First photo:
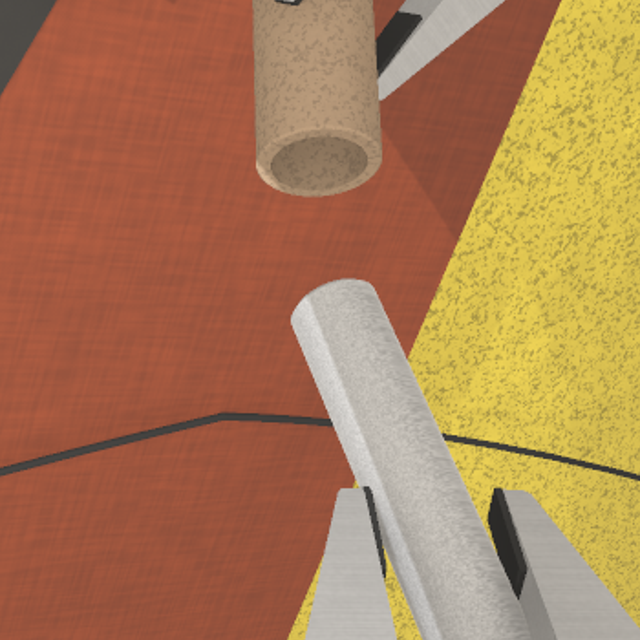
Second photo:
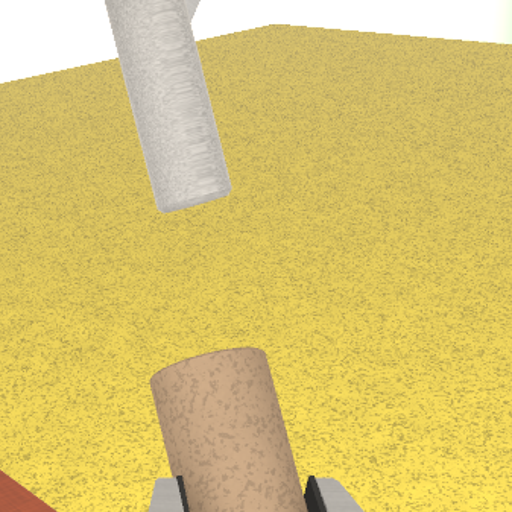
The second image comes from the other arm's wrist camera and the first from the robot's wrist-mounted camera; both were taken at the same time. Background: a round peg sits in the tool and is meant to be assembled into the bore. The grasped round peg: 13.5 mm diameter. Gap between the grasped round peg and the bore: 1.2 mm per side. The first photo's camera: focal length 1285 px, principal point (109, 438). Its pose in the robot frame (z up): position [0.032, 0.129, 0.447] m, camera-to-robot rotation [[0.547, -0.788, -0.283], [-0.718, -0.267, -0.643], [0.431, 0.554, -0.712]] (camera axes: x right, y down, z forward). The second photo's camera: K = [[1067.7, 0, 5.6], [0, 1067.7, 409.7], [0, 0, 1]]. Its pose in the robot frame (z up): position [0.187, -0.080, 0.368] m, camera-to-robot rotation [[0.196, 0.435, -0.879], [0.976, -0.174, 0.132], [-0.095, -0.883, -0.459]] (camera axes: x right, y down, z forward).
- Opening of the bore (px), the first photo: (318, 164)
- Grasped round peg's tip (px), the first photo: (331, 303)
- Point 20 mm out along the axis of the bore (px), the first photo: (323, 271)
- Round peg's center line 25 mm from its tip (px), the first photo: (391, 440)
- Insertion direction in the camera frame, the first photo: [0.02, -0.93, 0.36]
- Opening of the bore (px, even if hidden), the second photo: (206, 366)
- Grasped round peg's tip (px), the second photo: (195, 204)
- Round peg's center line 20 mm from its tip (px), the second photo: (167, 93)
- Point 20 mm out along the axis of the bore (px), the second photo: (179, 260)
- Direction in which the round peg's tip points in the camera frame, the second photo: [0.26, 0.96, 0.10]
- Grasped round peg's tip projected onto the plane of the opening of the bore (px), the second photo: (235, 355)
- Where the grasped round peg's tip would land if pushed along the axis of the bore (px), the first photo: (324, 144)
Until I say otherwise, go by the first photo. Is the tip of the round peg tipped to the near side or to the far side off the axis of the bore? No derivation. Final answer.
Far side
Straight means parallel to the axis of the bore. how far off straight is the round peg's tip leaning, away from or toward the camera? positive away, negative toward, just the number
+5°
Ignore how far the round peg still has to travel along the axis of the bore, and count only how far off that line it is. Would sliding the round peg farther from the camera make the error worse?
No
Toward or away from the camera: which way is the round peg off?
Toward the camera
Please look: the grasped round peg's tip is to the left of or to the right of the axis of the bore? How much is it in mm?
Right, 1.0 mm
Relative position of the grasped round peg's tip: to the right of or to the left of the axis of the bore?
Right
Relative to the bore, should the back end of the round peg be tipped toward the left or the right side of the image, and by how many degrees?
Toward the left side, 18 degrees
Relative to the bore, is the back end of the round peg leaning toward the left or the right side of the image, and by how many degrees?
Toward the right side, 18 degrees
